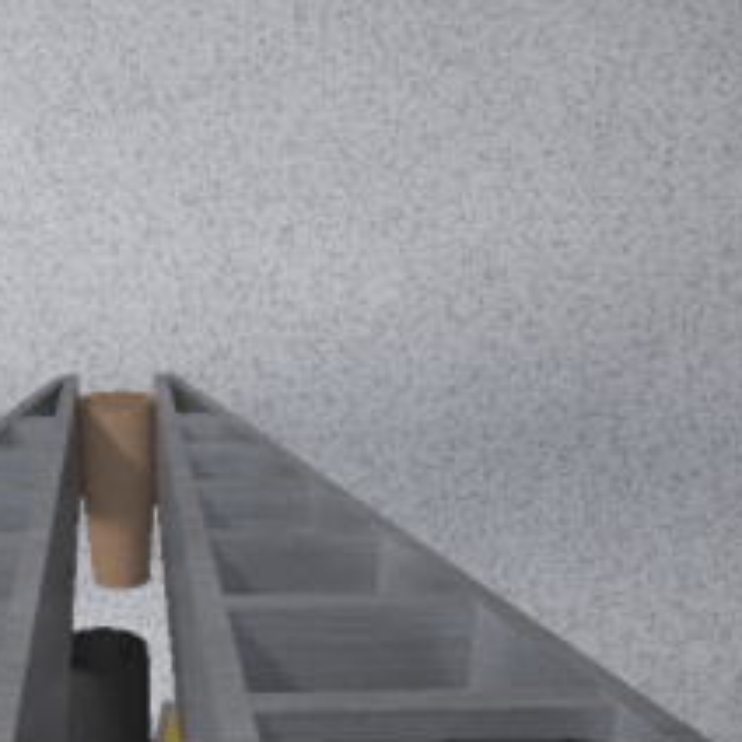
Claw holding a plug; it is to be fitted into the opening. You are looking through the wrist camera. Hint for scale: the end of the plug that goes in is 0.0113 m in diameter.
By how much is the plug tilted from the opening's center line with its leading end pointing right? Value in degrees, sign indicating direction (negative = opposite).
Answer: -0.1
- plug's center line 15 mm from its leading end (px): (118, 488)
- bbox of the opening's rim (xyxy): [60, 632, 137, 668]
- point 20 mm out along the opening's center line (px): (93, 530)

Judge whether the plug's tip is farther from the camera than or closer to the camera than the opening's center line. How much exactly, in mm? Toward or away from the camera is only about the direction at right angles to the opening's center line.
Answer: 3.7 mm farther

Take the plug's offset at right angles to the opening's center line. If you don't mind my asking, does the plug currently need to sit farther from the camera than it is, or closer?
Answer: closer
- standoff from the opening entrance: 10.3 mm
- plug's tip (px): (121, 578)
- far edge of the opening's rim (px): (98, 632)
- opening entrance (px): (98, 649)
